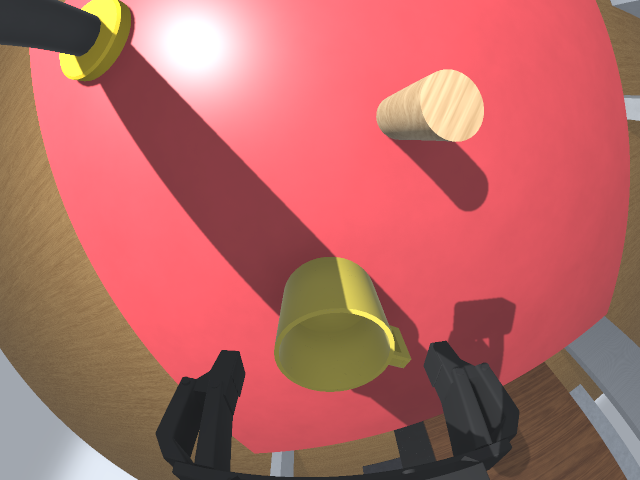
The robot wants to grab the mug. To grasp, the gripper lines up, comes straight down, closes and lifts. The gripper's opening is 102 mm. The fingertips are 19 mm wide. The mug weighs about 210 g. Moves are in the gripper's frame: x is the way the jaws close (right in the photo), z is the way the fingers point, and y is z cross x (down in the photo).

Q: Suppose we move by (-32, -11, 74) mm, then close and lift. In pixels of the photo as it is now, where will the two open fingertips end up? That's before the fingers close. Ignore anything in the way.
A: (221, 280) and (355, 278)

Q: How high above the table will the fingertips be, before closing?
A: 38 mm

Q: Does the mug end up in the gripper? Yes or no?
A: No
